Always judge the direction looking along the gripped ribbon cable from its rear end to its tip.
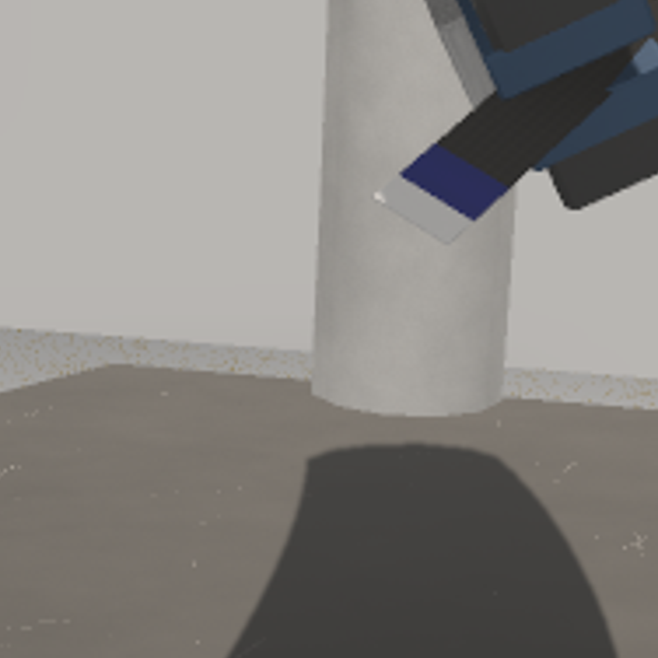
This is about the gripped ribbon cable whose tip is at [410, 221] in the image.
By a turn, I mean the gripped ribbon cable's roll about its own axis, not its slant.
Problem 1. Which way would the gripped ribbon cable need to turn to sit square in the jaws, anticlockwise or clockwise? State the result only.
clockwise
